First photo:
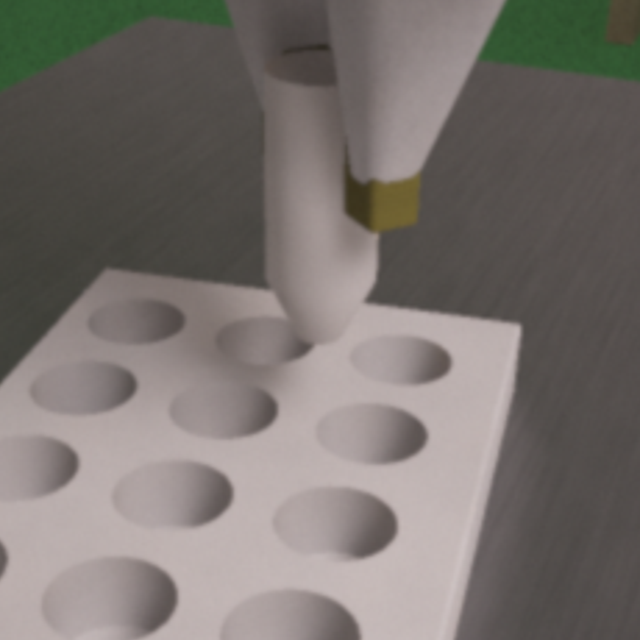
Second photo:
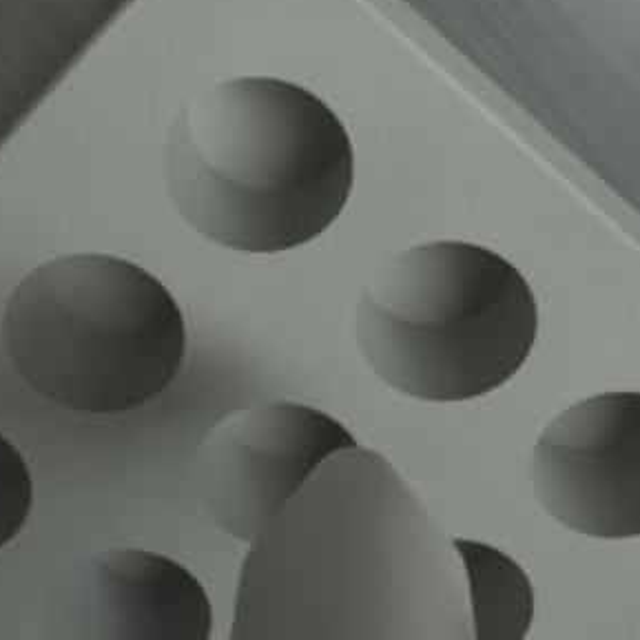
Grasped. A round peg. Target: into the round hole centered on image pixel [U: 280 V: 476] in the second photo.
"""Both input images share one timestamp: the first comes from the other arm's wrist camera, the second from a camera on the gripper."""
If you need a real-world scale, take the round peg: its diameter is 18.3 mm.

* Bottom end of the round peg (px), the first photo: (319, 333)
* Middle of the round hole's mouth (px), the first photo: (223, 409)
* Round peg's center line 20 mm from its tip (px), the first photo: (321, 225)
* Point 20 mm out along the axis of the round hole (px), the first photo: (222, 308)
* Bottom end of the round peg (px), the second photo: (354, 482)
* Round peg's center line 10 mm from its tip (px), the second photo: (353, 581)
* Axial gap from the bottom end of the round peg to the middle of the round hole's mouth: 16 mm
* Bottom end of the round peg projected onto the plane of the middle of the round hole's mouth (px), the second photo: (354, 366)
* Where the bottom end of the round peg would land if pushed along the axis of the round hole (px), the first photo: (317, 413)
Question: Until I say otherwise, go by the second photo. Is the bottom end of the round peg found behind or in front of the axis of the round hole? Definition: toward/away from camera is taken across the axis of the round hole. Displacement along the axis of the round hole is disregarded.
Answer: In front
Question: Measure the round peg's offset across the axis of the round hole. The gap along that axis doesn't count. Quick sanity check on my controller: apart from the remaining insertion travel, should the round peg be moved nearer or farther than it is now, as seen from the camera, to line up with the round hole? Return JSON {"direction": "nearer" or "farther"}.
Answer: {"direction": "farther"}
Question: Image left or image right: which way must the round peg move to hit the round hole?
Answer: Image left
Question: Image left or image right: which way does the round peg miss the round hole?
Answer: Image right
